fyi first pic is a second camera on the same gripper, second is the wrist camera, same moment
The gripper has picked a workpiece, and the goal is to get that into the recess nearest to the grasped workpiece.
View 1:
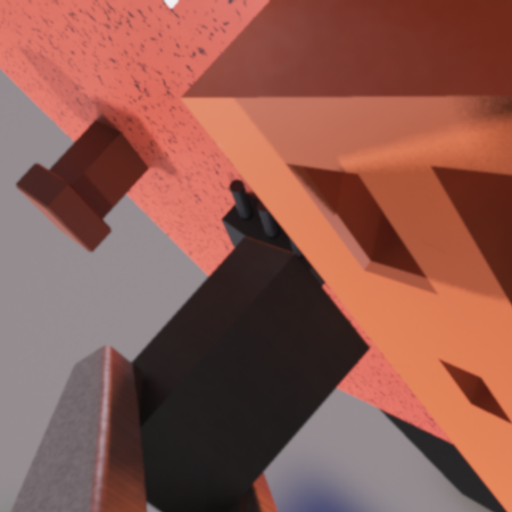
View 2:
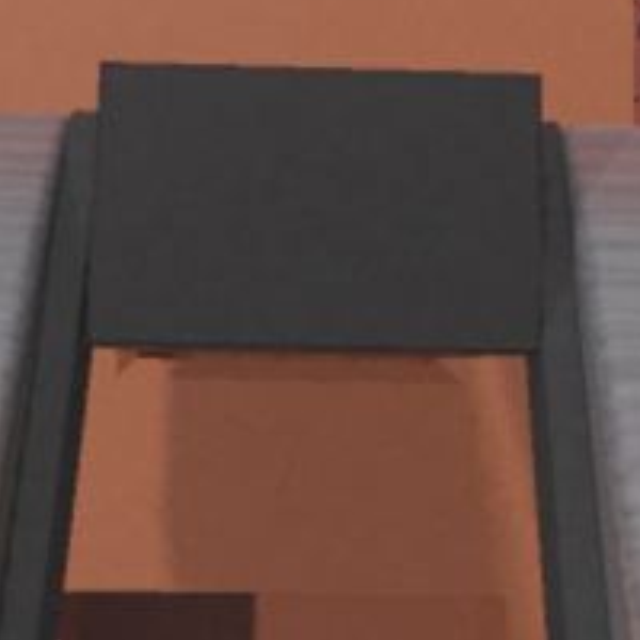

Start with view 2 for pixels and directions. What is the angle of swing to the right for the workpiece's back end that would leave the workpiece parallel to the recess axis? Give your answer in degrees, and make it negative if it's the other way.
-0.1
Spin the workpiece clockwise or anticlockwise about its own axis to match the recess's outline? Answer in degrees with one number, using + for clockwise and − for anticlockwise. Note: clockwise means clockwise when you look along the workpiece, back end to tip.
0.0
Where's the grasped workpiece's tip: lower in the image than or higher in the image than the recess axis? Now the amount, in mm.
Lower, 0.1 mm
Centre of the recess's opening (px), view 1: x=361, y=228
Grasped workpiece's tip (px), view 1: x=308, y=291
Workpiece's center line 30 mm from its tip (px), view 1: x=179, y=437
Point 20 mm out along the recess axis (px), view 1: x=277, y=323
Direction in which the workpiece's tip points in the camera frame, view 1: [0.66, -0.74, 0.07]
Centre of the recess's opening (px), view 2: x=293, y=260
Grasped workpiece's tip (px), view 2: x=295, y=252
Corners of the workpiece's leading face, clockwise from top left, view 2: x=139, y=148, x=455, y=156, x=453, y=358, x=130, y=351
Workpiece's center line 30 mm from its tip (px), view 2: x=311, y=221
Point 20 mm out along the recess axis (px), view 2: x=301, y=245
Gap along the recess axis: 13.0 mm
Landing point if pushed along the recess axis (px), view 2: x=290, y=261
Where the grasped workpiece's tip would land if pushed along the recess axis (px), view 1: x=362, y=229
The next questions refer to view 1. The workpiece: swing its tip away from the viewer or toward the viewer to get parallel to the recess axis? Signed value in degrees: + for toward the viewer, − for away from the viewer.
0.0
